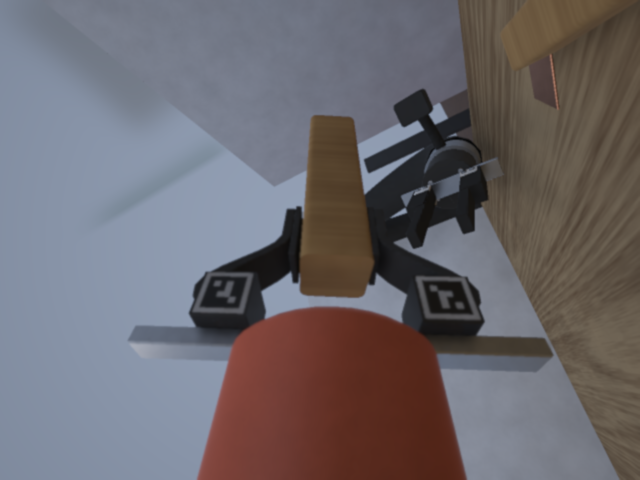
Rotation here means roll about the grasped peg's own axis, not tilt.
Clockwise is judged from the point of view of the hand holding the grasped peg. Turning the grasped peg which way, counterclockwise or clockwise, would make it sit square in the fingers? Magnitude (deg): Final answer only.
Counterclockwise, 4.7°
